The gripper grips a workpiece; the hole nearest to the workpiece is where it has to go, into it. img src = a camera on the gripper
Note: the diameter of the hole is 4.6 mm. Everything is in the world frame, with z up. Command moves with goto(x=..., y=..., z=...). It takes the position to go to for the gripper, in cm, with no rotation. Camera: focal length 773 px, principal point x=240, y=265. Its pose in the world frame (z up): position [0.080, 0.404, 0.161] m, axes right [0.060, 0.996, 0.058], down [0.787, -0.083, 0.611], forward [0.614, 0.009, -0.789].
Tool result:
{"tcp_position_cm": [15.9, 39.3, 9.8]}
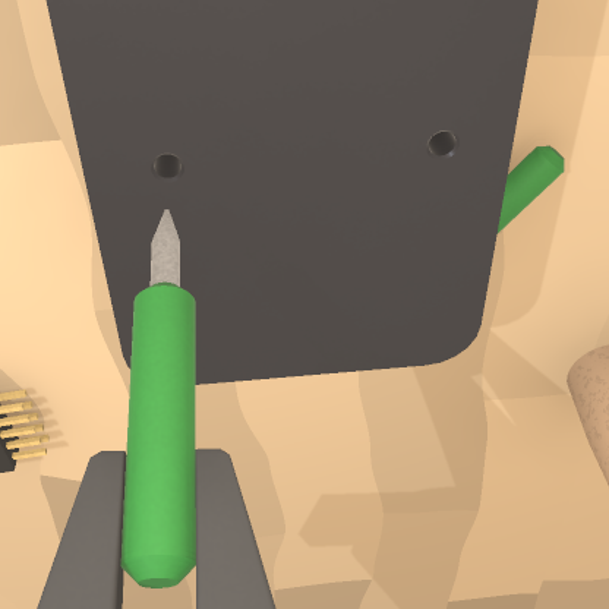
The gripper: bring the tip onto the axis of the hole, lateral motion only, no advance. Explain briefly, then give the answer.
Now at [15.9, 39.3, 9.8]
Move by [-0.1, 0.0, 0.0]
x: 15.9 - 0.1 = 15.8
y: 39.3 + 0.0 = 39.3
z: 9.8 + 0.0 = 9.8
Final answer: goto(x=15.8, y=39.3, z=9.8)
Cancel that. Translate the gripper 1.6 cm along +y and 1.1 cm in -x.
goto(x=14.8, y=40.9, z=9.8)
